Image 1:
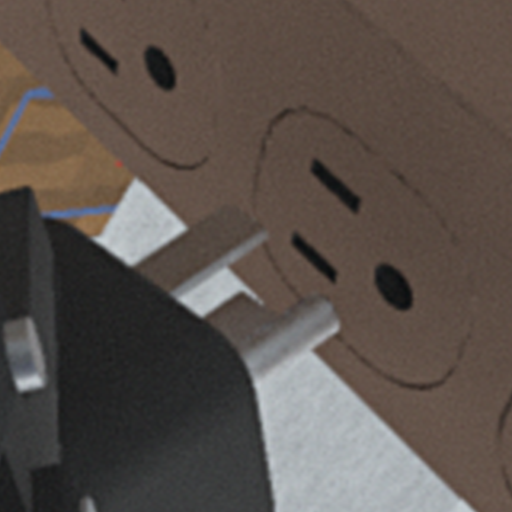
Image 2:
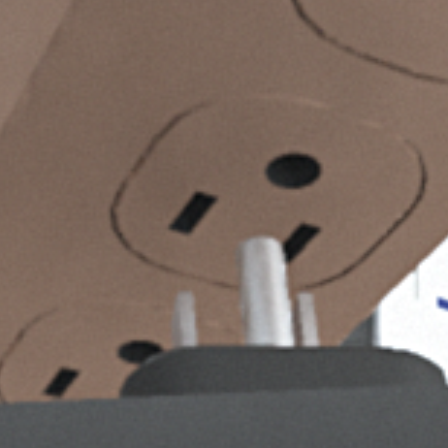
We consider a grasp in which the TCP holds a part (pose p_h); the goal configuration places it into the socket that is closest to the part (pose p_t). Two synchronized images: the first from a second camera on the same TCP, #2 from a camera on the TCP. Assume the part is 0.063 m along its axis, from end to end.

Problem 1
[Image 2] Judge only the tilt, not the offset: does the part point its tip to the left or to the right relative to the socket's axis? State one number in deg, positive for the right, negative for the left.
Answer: -3
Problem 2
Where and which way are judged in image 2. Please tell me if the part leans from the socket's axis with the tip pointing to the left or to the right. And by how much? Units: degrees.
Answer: 3 degrees left
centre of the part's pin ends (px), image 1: (288, 284)
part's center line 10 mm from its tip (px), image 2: (257, 364)
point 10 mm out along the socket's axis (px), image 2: (270, 280)
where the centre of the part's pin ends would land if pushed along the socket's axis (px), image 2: (245, 196)
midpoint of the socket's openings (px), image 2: (267, 202)
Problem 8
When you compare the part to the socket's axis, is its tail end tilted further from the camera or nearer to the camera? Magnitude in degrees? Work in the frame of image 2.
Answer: 2 degrees further
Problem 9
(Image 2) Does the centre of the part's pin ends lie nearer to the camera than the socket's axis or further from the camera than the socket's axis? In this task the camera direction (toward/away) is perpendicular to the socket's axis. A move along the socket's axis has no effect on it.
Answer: nearer
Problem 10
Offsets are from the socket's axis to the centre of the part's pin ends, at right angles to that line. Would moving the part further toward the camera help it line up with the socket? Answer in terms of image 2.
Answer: No
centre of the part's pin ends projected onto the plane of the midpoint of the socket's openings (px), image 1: (361, 237)
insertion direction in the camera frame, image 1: [0.80, -0.51, 0.32]
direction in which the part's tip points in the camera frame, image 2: [-0.11, -0.91, 0.40]
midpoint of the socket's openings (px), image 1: (356, 252)
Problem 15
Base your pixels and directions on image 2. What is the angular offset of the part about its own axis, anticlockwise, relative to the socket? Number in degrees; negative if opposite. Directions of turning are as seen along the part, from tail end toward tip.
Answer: 18
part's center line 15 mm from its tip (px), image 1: (179, 359)
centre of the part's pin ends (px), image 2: (248, 279)
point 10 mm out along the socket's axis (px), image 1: (288, 296)
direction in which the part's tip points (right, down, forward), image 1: [0.79, -0.54, 0.27]
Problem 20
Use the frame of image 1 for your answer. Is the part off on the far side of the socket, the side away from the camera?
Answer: No
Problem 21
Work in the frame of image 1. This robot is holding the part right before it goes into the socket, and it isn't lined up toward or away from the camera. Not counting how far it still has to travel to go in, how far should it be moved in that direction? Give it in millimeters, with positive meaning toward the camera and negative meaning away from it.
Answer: -2.4 mm
